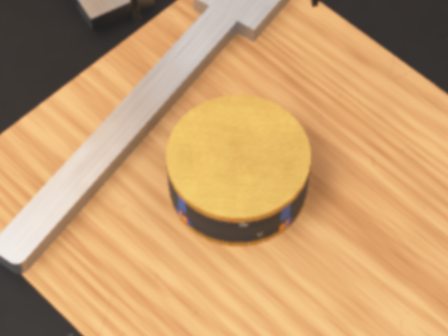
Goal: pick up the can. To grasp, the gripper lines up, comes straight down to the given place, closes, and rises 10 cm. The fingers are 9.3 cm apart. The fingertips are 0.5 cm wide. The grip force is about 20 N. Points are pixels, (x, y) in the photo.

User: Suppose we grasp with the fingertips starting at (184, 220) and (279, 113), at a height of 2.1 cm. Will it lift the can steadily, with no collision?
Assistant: Yes.
